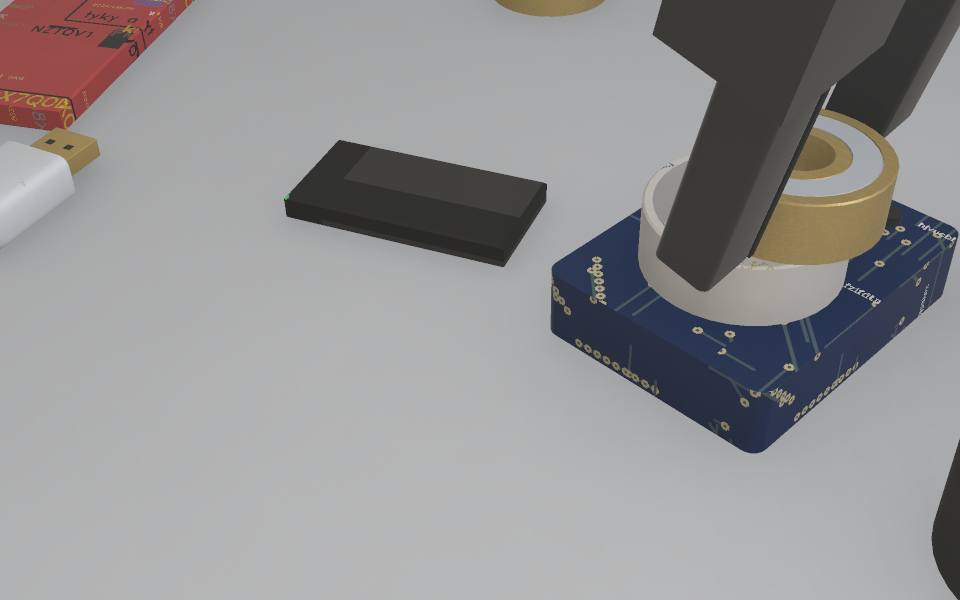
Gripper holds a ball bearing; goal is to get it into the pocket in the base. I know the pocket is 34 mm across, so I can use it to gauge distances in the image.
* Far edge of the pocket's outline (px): [756, 153]
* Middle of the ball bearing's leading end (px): [786, 209]
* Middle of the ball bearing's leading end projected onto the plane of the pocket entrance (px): [784, 220]
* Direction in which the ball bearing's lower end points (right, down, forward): [0.00, 0.79, 0.61]
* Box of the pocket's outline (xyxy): [652, 152, 845, 260]

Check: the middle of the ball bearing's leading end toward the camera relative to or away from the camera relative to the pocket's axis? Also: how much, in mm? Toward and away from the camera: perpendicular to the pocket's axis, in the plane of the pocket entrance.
Toward, 4 mm

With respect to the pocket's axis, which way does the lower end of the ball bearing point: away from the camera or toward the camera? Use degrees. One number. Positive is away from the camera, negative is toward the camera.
-2
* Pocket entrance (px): [748, 203]
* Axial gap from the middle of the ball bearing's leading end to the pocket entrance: 2 mm
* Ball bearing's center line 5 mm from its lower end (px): [791, 184]
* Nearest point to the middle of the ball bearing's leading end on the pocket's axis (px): [750, 192]
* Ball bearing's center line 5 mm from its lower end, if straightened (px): [790, 184]

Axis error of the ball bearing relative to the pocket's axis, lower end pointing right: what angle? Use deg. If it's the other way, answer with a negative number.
-1

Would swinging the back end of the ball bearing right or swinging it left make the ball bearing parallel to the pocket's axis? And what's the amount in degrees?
Left, 1 degree
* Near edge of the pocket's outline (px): [738, 259]
